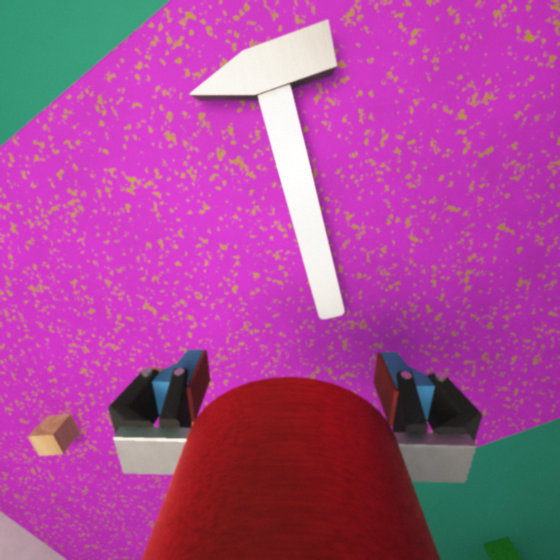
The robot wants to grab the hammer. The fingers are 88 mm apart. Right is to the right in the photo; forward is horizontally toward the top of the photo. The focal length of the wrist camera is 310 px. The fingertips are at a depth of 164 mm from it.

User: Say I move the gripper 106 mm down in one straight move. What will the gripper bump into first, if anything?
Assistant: Nothing

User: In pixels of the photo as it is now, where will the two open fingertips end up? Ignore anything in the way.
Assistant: (239, 287) and (343, 287)

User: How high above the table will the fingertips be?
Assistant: 33 mm
